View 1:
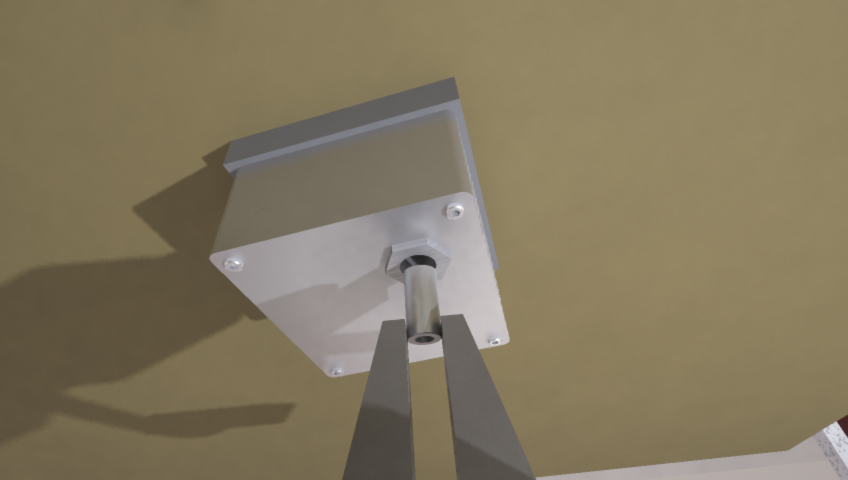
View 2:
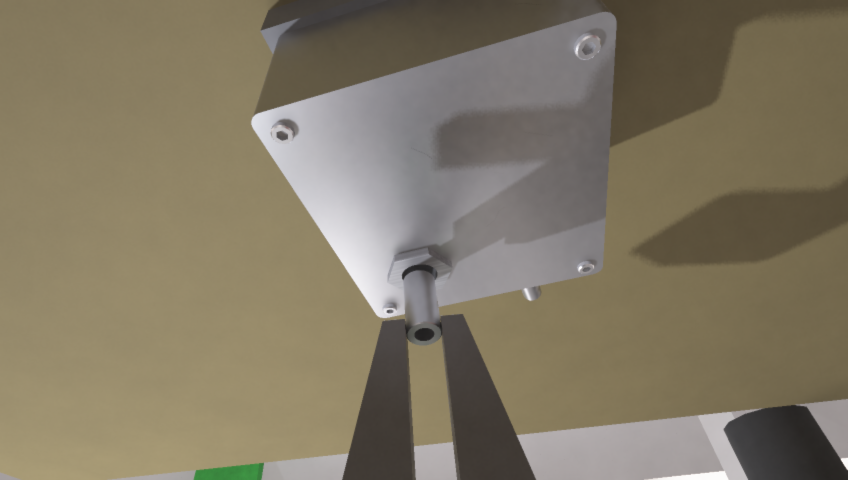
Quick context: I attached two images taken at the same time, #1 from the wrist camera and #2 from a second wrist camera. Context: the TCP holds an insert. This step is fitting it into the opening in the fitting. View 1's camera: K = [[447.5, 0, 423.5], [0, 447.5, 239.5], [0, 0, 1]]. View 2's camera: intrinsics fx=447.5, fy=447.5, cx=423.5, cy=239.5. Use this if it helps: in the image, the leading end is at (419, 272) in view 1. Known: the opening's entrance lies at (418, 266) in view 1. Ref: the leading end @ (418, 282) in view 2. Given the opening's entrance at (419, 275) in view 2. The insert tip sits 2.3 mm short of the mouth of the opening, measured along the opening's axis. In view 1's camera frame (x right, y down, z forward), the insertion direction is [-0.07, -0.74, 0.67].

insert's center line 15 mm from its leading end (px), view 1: (423, 322)
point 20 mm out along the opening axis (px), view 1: (423, 327)
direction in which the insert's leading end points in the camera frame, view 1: [-0.07, -0.85, 0.53]
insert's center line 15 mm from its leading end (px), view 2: (422, 321)
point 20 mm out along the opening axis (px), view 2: (424, 335)
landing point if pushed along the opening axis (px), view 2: (418, 275)
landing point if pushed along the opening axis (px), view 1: (419, 266)

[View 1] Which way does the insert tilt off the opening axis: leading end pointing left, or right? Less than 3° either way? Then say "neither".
neither

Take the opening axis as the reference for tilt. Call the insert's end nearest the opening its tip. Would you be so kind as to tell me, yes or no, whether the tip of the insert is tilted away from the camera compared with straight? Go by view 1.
No

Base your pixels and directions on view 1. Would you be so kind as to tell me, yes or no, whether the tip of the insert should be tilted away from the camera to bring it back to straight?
Yes

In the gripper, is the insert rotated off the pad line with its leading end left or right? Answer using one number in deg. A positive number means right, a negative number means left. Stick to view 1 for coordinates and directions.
1
